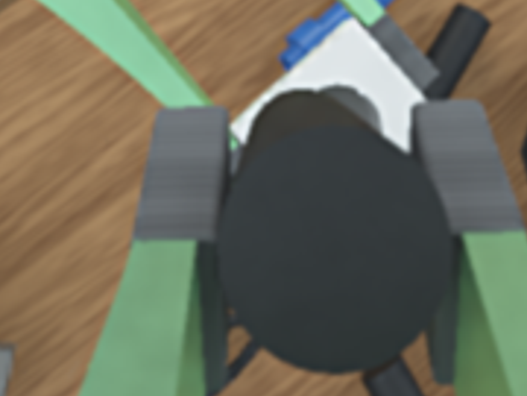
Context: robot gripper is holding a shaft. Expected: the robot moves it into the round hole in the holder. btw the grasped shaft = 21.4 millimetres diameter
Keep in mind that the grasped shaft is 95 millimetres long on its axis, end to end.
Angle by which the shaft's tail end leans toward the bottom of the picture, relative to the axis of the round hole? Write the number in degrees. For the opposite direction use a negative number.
-1

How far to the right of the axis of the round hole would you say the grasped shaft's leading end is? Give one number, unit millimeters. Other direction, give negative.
-10.3

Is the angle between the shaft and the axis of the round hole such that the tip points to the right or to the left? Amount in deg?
0°

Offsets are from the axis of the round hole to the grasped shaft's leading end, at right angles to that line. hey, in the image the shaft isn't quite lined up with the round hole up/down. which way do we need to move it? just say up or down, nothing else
down
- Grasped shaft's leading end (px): (302, 145)
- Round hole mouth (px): (338, 130)
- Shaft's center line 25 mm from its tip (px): (307, 160)
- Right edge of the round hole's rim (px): (383, 130)
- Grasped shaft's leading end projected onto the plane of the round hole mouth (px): (297, 119)
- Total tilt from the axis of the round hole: 1°
